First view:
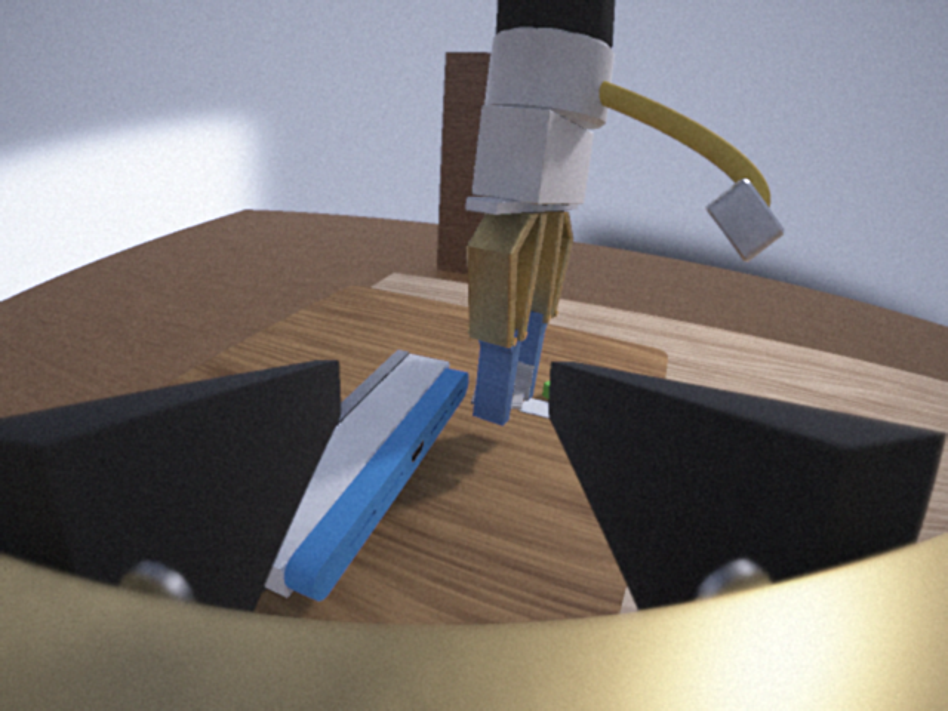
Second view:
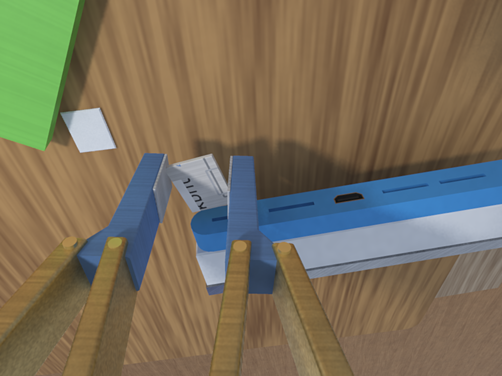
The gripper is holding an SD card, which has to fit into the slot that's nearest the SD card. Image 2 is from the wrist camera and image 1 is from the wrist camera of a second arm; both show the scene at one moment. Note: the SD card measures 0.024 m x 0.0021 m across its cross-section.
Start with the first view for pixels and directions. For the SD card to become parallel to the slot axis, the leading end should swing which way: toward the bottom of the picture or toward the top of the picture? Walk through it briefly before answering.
Leading end at [473, 394]
30 mm back along its center line: [519, 399]
If it were straight, that would be at [518, 404]
The difference has a component of 5.2 px toward the top of the picture
At about 1.57 px/mm, that's 5.2 / 1.57 = 3.3 mm
Its tail end leans asin(3.3 / 30) = 6° that way, so its leading end points toward the bottom of the picture
Final answer: Up
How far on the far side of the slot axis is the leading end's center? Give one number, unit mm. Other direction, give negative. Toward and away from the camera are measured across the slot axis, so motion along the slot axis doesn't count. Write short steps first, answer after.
The first view: leading end at [473, 394], slot at [456, 397]
The second view: leading end at [214, 206], slot at [234, 216]
Let g be the gap along the axis, d the offset away from the first view's camera, and s the offset downward in the first view
s ≈ -3.8 mm
In the first view it looks 10.3 mm out along the axis: 0.96 g + 0.28 d = 10.3
In the second view it looks -9.2 mm across the axis (right is positive): -0.78 d + 0.62 s = -9.2
Solving: g = 8.2 mm, d = 8.8 mm
Final answer: +8.8
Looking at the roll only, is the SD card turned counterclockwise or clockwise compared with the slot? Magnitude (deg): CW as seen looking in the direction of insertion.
Clockwise, 6°
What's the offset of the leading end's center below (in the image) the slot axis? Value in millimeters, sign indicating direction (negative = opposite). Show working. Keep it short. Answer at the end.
Leading end at [473, 394], slot at [456, 397]
Gap along the axis ≈ 8.2 mm
Pushed straight in, it lands at [461, 392]
Its miss has a component of 6.0 px toward the top of the picture
Scale that way ≈ 1.56 px/mm
Offset = 6.0 / 1.56 = 3.8 mm
Final answer: -3.8
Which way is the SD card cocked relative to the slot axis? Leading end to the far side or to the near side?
Near side
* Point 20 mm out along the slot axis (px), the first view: [486, 403]
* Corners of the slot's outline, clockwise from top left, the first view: [463, 386], [463, 389], [449, 408], [449, 405]
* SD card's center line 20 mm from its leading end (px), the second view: [198, 179]
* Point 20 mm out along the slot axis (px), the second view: [228, 188]
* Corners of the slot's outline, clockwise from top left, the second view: [212, 218], [256, 211], [257, 214], [212, 221]
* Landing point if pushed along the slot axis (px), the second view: [217, 217]
